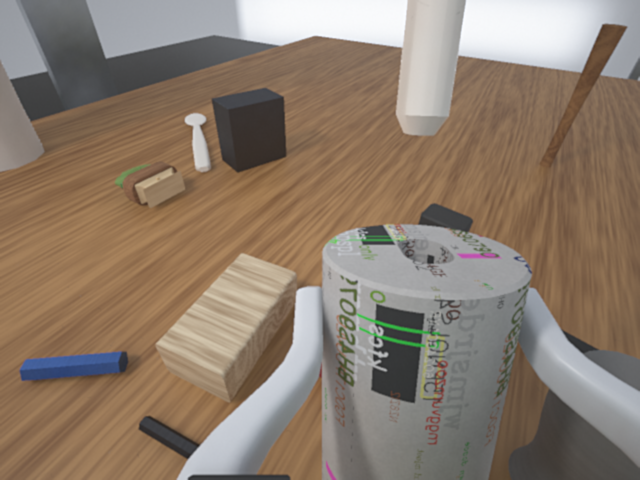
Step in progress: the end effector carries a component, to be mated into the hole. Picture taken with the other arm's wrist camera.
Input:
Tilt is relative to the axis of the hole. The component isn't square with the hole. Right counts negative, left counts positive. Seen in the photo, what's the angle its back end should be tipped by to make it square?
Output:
2°
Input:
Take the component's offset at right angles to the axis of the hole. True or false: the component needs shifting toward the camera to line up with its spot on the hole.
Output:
False
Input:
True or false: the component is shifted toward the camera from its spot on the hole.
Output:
True
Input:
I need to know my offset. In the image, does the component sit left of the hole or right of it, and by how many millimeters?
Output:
Left of it, 4.0 mm
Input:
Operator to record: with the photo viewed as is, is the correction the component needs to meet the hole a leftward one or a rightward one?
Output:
Rightward
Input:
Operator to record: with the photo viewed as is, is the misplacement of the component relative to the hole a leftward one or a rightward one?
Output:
Leftward
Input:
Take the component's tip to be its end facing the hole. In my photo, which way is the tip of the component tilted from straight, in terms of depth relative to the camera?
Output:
Away from the camera
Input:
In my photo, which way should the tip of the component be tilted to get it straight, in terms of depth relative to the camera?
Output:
Toward the camera
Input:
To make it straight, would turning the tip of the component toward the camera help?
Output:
Yes
